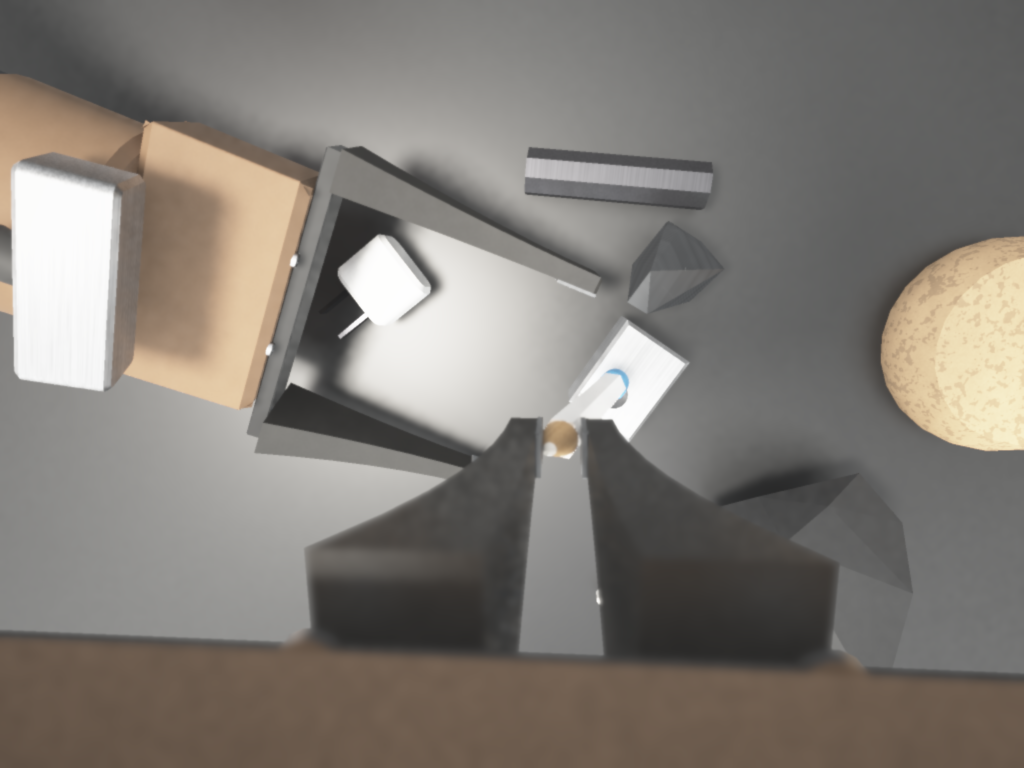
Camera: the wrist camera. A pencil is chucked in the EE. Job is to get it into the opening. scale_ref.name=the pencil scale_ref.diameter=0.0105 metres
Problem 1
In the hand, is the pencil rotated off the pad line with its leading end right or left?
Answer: right
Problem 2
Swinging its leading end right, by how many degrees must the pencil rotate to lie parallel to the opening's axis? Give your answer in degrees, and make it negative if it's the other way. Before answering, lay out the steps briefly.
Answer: Leading end at (615, 382)
50 mm back along its center line: (587, 410)
If it were straight, that would be at (631, 412)
The difference has a component of 43.1 px left
At about 3.46 px/mm, that's 43.1 / 3.46 = 12.5 mm
Its back end leans asin(12.5 / 50) = 14° that way, so its leading end points right
=> -14
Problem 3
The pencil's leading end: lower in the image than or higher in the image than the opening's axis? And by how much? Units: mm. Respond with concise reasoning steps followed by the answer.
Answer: Leading end at (615, 382), opening at (613, 395)
Gap along the axis ≈ 6.8 mm
Pushed straight in, it lands at (613, 378)
Its miss has a component of 16.3 px up in the image
Scale that way ≈ 2.54 px/mm
Offset = 16.3 / 2.54 = 6.4 mm
=> higher, 6.4 mm
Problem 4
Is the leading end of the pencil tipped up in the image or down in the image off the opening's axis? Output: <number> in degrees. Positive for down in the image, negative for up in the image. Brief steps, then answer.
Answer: Leading end at (615, 382)
50 mm back along its center line: (587, 410)
If it were straight, that would be at (631, 412)
The difference has a component of 0.3 px up in the image
At about 3.34 px/mm, that's 0.3 / 3.34 = 0.1 mm
Its back end leans asin(0.1 / 50) = 0° that way
=> 0
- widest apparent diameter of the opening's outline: 29 px
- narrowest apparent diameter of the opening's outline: 28 px
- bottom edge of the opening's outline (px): (613, 409)
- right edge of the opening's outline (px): (628, 395)
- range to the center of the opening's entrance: 22.7 cm
